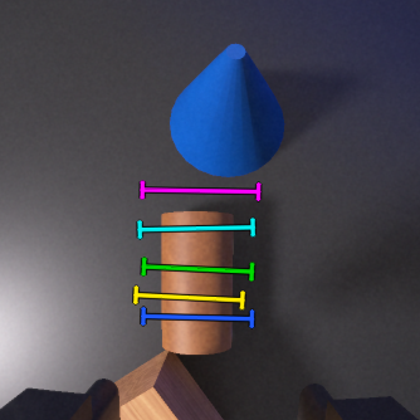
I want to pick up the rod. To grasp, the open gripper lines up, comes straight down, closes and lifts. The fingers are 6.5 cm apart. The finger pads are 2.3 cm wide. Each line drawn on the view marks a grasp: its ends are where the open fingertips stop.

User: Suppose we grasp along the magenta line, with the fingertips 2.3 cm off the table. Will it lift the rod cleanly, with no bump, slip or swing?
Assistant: No
